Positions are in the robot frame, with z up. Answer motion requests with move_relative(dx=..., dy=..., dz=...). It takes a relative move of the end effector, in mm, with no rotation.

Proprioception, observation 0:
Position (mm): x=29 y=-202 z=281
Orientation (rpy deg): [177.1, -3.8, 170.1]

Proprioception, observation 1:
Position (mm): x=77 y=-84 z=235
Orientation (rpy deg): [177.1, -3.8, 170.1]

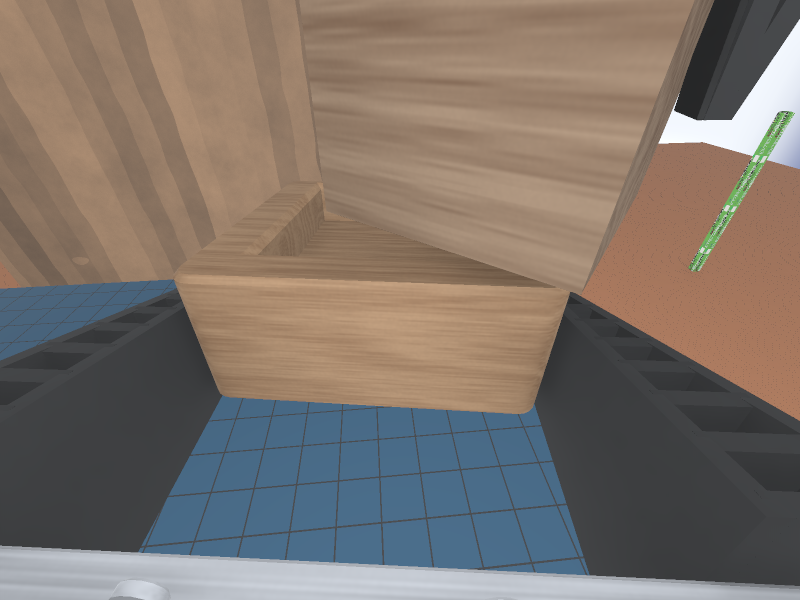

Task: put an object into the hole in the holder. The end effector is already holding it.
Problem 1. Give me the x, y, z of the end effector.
x=77 y=-84 z=235
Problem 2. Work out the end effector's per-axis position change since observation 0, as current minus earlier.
x=48 y=118 z=-46
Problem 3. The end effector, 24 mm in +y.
move_relative(dx=0, dy=24, dz=0)
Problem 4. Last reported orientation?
[177.1, -3.8, 170.1]
